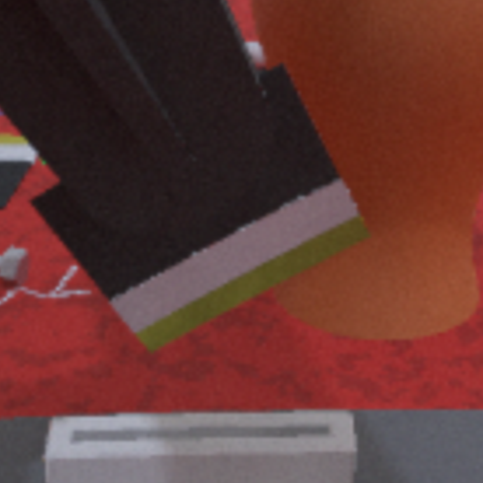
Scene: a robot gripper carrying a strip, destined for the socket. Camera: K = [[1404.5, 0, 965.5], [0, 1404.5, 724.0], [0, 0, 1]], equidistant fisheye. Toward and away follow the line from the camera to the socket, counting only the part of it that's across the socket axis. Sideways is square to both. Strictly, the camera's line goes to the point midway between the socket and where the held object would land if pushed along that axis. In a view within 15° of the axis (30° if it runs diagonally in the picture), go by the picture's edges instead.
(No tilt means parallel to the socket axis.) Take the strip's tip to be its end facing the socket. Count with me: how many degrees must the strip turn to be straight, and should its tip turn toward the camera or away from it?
25 degrees, toward the camera.

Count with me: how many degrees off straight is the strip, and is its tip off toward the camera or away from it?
25 degrees, away from the camera.

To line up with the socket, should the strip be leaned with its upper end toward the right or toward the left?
Its upper end should be leaned toward the right.

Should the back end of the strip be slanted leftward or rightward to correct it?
It should be slanted rightward.

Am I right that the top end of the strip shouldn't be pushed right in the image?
No

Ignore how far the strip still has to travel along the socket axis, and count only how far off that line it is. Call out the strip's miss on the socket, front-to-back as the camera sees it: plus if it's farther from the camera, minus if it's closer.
+9.8 mm

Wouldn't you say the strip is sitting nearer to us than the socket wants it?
No

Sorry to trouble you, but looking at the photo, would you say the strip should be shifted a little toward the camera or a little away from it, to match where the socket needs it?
toward

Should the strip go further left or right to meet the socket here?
left

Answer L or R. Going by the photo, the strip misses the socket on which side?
R

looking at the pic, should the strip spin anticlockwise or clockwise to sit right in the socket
clockwise

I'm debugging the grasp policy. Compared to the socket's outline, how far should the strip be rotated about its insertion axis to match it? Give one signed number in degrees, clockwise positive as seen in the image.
10°

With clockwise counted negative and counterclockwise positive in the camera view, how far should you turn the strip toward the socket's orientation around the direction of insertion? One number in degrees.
-10°
